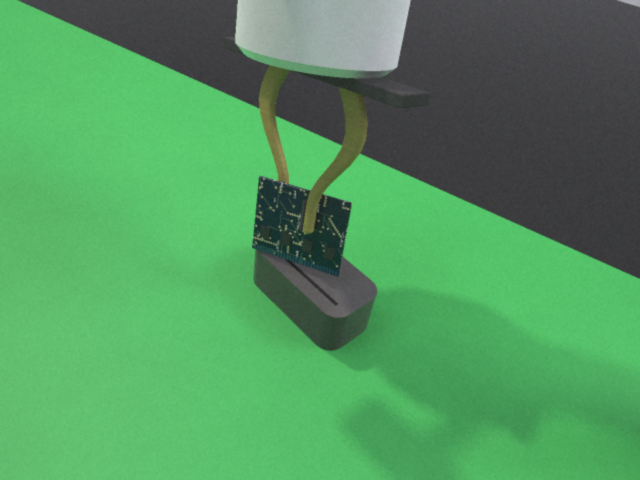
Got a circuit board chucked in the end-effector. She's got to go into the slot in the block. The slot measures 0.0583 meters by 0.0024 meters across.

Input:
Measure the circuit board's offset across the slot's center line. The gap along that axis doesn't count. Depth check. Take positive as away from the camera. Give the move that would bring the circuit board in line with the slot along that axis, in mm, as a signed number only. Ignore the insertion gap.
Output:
-6

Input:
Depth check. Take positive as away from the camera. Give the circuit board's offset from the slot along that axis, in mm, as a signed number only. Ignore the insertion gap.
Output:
+6

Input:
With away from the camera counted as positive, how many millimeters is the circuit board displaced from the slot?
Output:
6 mm

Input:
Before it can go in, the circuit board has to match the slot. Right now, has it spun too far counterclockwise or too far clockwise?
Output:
counterclockwise

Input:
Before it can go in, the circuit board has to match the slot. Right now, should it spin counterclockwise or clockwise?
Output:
clockwise

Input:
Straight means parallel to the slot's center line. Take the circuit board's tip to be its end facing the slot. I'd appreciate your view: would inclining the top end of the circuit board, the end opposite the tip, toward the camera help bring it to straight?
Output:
Yes

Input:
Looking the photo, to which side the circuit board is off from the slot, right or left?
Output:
Left

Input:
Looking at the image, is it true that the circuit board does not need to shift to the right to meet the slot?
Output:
No

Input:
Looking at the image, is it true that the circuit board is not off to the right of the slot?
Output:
Yes

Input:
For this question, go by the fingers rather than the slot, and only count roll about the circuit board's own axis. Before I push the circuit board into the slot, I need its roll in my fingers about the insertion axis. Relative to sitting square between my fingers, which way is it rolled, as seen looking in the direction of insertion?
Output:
Counterclockwise

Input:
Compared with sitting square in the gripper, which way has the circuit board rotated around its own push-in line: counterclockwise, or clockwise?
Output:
It has rotated counterclockwise, by 22.8 degrees.
